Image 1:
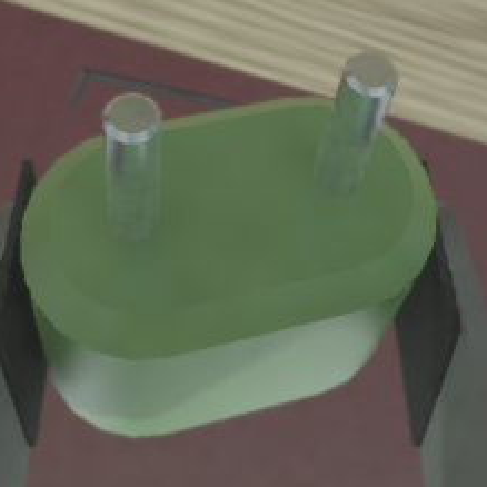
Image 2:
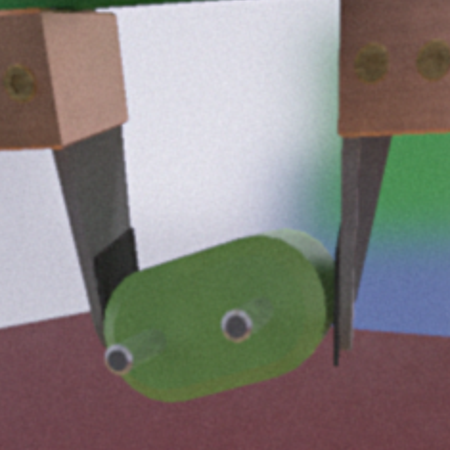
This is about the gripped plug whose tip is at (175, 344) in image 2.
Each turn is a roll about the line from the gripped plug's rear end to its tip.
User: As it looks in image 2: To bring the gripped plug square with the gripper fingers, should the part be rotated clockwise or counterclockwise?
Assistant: clockwise
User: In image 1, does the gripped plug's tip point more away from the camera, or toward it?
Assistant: toward
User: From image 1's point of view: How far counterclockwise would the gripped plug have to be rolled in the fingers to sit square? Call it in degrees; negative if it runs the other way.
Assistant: -15
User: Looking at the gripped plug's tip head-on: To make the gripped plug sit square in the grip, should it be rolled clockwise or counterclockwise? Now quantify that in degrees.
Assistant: clockwise, 15°
